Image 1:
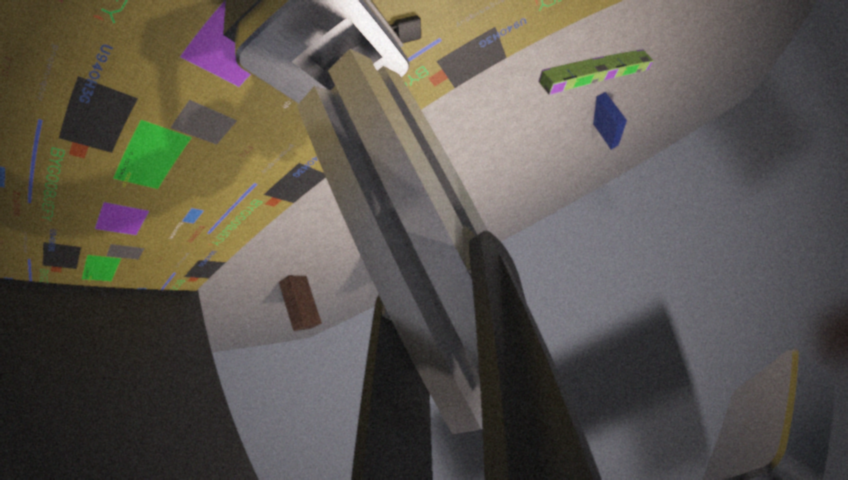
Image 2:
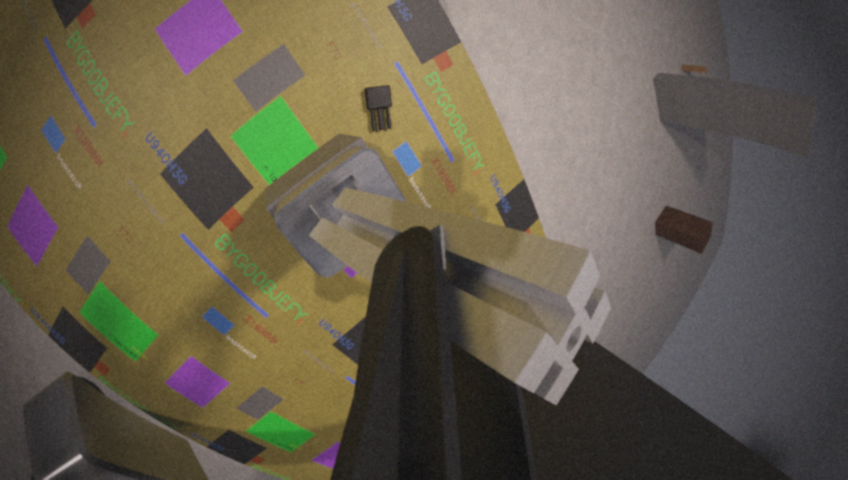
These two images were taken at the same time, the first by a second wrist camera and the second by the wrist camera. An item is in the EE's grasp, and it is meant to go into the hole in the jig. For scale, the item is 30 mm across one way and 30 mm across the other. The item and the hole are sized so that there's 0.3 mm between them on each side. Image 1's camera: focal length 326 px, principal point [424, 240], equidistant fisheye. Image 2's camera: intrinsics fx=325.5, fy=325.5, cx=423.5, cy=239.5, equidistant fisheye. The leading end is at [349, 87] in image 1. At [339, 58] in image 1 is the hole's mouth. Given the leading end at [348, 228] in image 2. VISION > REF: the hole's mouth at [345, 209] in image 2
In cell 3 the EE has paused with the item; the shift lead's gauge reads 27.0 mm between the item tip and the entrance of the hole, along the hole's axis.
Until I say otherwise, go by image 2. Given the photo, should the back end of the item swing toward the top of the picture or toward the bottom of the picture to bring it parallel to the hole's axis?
down
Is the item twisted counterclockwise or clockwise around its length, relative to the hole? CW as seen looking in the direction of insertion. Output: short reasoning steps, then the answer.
Across its leading end, its midline runs from [330, 251] to [365, 205]
Matched to the hole, that would run from [326, 247] to [369, 209]
So it's rolled about 13° counterclockwise
Answer: counterclockwise
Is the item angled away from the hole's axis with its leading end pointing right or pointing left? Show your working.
Leading end at [348, 228]
50 mm back along its center line: [397, 253]
If it were straight, that would be at [380, 267]
The difference has a component of 18.3 px right
At about 2.46 px/mm, that's 18.3 / 2.46 = 7.4 mm
Its back end leans asin(7.4 / 50) = 9° that way, so its leading end points left
Answer: left
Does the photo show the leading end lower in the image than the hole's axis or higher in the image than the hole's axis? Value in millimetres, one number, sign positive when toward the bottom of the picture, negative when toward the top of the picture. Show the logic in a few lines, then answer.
Leading end at [348, 228], hole at [345, 209]
Gap along the axis ≈ 27.0 mm
Pushed straight in, it lands at [336, 214]
Its miss has a component of 3.2 px toward the bottom of the picture
Scale that way ≈ 1.62 px/mm
Offset = 3.2 / 1.62 = 2.0 mm
Answer: 2.0
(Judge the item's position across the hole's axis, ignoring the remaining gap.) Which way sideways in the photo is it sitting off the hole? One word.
left
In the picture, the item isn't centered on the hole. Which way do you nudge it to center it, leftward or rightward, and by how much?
Rightward, 5.3 mm
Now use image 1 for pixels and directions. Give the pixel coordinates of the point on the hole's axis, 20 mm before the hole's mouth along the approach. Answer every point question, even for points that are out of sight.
[350, 84]
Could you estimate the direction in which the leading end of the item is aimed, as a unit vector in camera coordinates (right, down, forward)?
[-0.44, -0.89, 0.12]
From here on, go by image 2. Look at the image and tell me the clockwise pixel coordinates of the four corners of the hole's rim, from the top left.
[309, 205], [352, 174], [378, 213], [339, 244]
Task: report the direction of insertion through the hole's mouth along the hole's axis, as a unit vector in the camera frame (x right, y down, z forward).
[-0.45, -0.33, 0.83]
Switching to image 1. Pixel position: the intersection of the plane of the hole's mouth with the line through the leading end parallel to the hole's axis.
[333, 50]
